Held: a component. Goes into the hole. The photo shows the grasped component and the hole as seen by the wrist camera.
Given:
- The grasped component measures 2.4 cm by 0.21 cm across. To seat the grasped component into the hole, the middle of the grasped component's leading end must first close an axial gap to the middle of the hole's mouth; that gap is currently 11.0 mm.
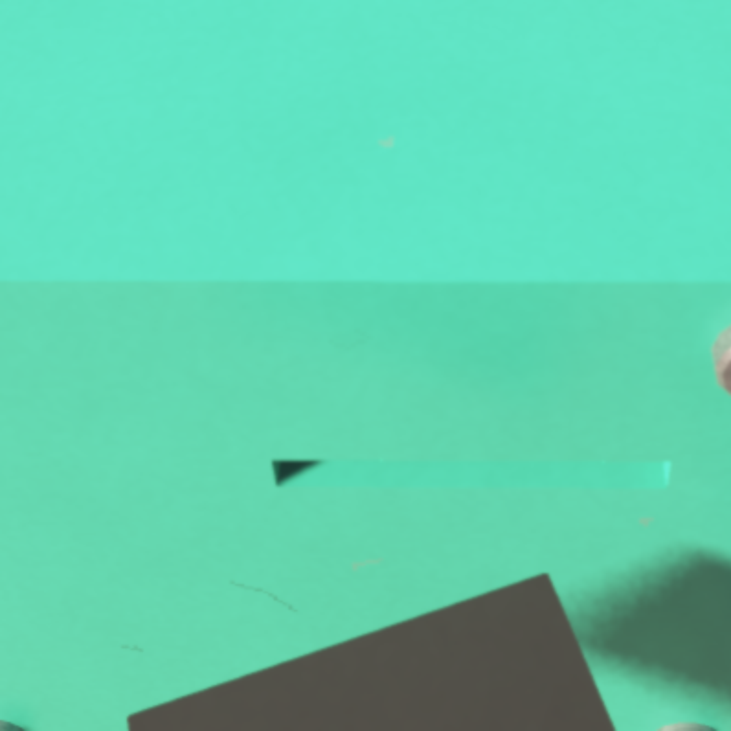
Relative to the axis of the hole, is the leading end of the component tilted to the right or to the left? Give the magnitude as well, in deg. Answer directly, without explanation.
Left, 20°

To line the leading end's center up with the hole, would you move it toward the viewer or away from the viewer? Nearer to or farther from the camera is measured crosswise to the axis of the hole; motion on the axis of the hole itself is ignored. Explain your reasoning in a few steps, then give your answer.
Leading end at [347, 648], hole at [470, 474]
Gap along the axis ≈ 11.0 mm
Pushed straight in, it lands at [363, 476]
Its miss has a component of 7.3 px away from the viewer
Scale that way ≈ 9.34 px/mm
Offset = 7.3 / 9.34 = 0.8 mm
Answer: Toward

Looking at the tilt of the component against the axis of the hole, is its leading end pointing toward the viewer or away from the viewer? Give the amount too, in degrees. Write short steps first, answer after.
If it were straight, the component would be seen about 63° from end-on
It's seen about 62° from end-on
Its tail end leans 63 - 62 = 1° toward the viewer, so its leading end points away from the viewer
Answer: Away, 1°
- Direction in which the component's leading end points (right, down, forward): [-0.34, -0.57, 0.75]
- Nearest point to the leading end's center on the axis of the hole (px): [467, 646]
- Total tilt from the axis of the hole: 20°
